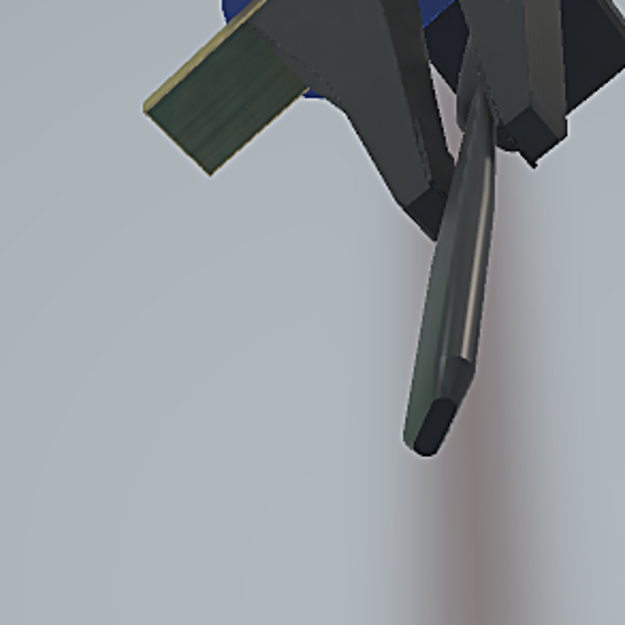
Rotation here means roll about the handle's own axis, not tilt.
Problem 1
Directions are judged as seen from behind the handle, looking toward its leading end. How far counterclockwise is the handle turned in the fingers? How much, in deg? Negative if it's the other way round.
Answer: -31
